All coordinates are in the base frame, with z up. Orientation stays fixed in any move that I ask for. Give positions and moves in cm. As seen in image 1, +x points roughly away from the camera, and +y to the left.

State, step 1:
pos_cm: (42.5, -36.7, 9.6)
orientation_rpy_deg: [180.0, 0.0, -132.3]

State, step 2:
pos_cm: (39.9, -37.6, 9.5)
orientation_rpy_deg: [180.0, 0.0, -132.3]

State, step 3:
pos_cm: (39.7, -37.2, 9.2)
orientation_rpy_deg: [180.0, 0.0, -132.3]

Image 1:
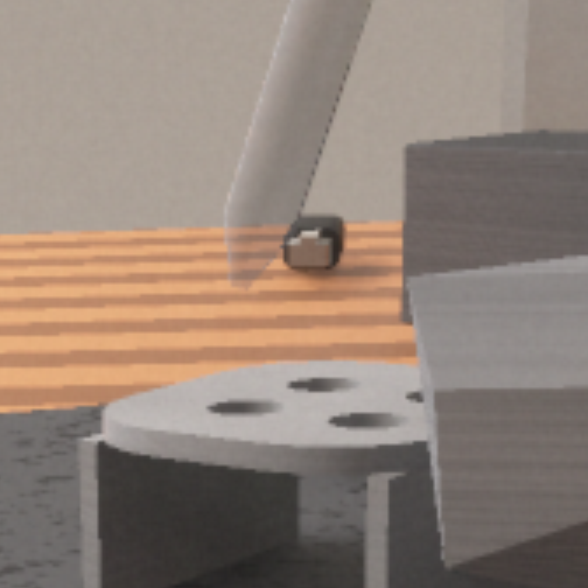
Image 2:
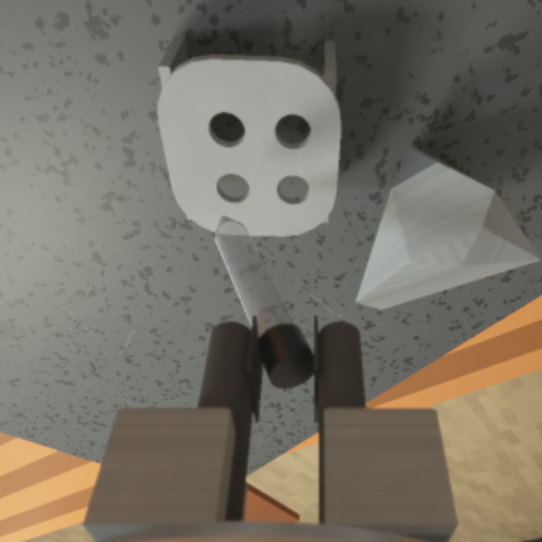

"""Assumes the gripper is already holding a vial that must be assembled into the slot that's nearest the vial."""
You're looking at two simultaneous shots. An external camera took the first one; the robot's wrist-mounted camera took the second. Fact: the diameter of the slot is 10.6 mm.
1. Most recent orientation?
[180.0, 0.0, -132.3]
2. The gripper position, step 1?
(42.5, -36.7, 9.6)
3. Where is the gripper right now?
(39.7, -37.2, 9.2)
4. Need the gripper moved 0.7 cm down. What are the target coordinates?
(39.7, -37.2, 8.5)
